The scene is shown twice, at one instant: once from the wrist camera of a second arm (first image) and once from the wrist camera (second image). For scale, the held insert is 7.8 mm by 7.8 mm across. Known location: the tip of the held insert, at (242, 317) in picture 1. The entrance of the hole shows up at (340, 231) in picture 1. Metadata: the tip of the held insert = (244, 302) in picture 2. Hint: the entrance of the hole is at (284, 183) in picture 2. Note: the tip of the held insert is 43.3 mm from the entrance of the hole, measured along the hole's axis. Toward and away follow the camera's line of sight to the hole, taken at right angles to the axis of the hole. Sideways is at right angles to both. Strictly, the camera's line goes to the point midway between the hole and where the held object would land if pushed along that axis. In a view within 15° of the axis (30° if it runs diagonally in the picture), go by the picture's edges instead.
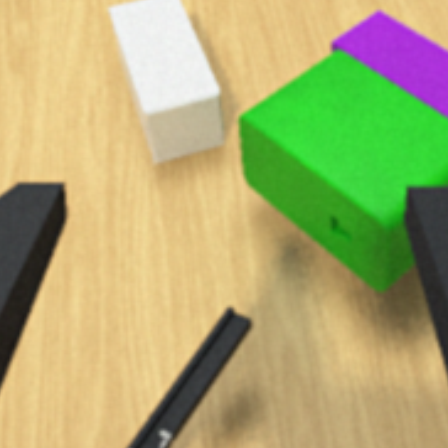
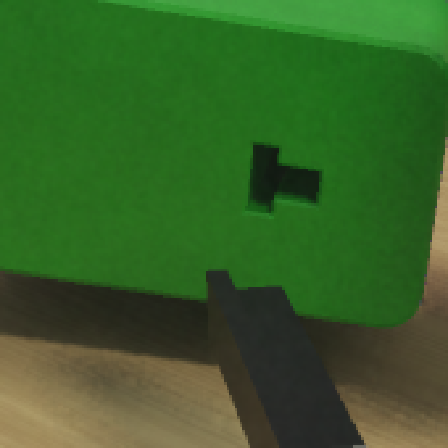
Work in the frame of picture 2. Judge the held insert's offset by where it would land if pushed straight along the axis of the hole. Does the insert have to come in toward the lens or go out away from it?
in
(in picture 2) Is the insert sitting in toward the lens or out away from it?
out
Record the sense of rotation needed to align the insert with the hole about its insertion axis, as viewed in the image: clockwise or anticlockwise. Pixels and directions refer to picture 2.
clockwise
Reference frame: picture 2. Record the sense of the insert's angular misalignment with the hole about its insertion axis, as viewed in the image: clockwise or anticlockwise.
anticlockwise
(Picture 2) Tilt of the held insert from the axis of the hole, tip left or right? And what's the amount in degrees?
Left, 16°
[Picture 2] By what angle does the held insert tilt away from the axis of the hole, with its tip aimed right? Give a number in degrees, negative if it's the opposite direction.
-16
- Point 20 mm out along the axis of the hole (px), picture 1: (296, 267)
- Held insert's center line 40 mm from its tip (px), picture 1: (163, 429)
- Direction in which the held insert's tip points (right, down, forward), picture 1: [0.51, -0.61, 0.61]
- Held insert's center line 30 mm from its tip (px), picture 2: (296, 416)
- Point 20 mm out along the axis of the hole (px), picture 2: (266, 226)
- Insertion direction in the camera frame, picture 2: [-0.02, -0.38, 0.92]
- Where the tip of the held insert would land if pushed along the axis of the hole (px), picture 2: (286, 196)
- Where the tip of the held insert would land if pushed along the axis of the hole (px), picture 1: (341, 235)
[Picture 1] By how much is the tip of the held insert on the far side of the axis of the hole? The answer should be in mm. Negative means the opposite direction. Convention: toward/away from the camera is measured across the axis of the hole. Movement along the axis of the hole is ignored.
+1.2
